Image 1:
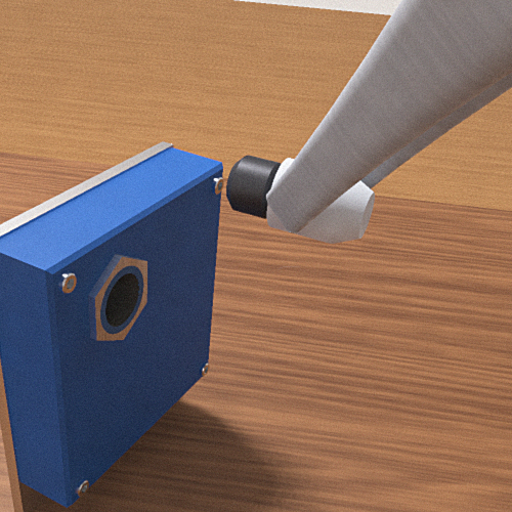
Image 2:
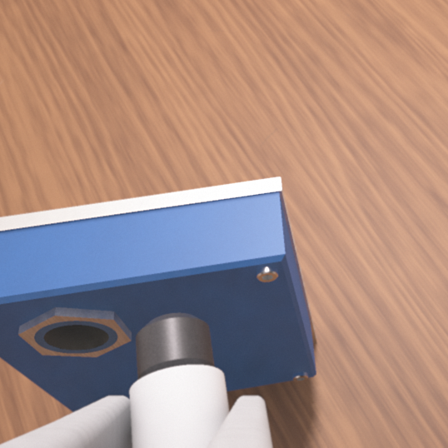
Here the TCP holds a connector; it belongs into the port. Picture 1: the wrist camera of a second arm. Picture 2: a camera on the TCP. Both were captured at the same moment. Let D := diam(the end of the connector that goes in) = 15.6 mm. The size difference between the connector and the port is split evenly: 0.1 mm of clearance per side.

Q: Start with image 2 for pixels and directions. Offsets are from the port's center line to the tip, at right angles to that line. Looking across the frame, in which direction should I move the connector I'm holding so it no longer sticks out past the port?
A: To the left.
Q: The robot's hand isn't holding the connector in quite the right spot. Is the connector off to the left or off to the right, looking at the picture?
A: It's off to the right.
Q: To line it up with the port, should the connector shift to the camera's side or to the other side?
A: the other side
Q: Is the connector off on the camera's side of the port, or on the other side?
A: the camera's side
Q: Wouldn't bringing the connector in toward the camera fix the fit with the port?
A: No
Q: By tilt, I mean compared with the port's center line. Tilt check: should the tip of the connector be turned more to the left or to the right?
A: right
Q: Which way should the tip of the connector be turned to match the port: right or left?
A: Right
